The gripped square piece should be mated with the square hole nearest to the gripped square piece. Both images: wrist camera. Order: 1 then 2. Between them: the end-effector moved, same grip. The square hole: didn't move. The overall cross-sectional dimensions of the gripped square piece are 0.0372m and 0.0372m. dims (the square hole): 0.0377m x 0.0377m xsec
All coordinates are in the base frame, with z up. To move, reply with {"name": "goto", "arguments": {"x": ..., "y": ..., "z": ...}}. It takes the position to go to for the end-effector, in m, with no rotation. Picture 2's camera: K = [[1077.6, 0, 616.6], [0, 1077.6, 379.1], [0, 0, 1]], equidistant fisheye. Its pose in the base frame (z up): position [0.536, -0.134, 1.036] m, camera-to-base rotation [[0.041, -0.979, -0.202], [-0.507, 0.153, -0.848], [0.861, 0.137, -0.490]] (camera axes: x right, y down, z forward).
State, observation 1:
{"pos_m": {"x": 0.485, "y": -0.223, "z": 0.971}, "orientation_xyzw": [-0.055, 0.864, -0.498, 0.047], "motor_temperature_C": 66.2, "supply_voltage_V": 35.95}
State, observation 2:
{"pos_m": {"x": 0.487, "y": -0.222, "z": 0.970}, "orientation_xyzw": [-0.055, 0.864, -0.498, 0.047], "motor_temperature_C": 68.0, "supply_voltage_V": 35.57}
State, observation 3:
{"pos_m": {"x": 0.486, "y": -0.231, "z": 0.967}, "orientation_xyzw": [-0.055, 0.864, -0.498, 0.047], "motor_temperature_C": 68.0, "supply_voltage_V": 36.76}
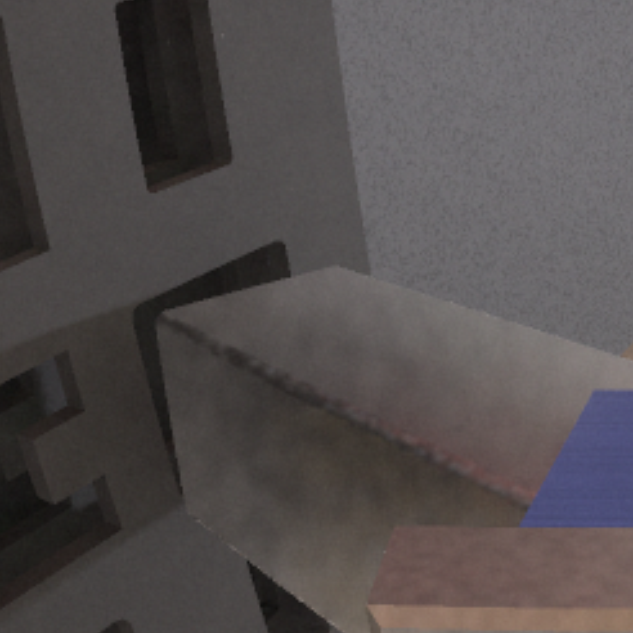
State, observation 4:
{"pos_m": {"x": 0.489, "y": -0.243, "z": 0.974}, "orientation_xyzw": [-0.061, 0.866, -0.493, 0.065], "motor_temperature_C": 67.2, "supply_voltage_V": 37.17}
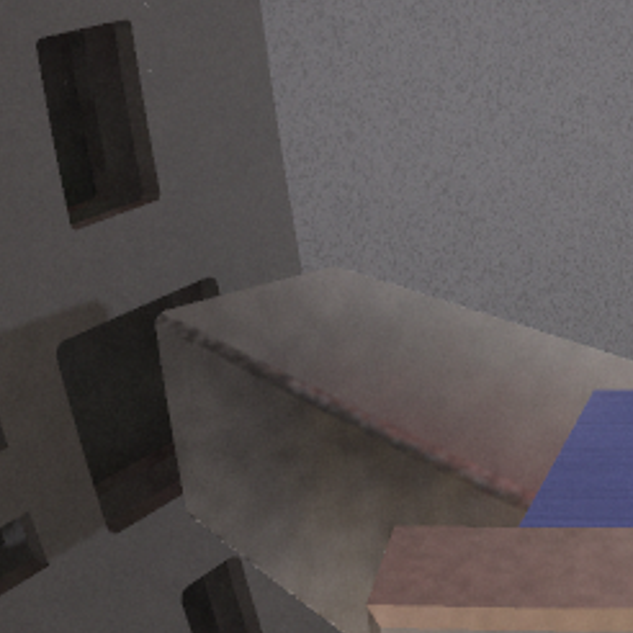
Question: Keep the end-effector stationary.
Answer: {"name": "goto", "arguments": {"x": 0.489, "y": -0.243, "z": 0.974}}
